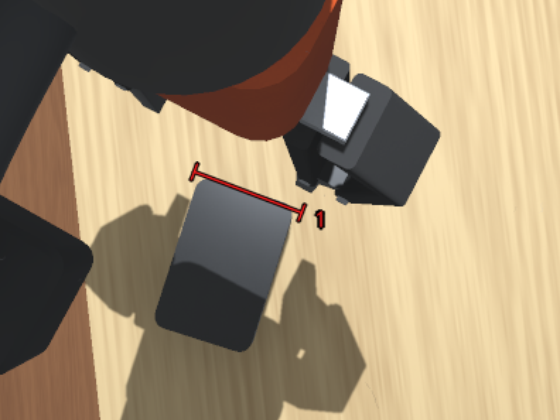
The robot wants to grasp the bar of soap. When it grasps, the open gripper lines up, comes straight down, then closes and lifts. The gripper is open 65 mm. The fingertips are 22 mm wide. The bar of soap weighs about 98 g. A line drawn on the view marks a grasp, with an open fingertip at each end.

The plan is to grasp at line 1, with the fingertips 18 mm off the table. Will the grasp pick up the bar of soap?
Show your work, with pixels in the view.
Open fingertips: [194, 171] and [301, 212]
Way in: clear.
The fingers overlap it by 8 mm from their tips.
Width at the pads: 55 mm
Once gripped, the pads press on it head-on.
Weight: about 98 g
Center of mass: [225, 265], 39 mm horizontally from the middle of where it's gripped
The pads can hold that.
Answer: Yes
